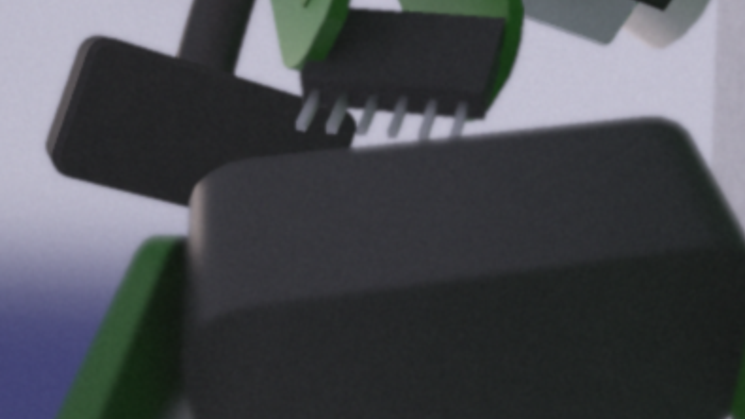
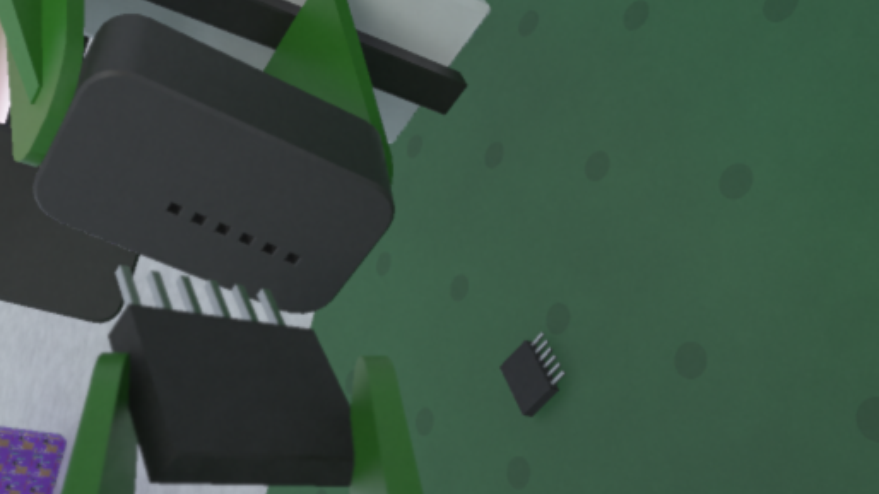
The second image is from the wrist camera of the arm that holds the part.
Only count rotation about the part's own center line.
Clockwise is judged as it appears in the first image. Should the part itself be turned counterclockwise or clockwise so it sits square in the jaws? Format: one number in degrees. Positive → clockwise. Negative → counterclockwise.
+31
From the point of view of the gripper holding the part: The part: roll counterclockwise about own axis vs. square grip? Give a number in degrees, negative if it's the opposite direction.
-31
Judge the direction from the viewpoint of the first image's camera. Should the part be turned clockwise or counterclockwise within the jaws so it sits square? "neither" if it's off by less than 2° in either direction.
Clockwise
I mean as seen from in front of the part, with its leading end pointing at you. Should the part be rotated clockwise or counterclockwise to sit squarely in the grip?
Clockwise
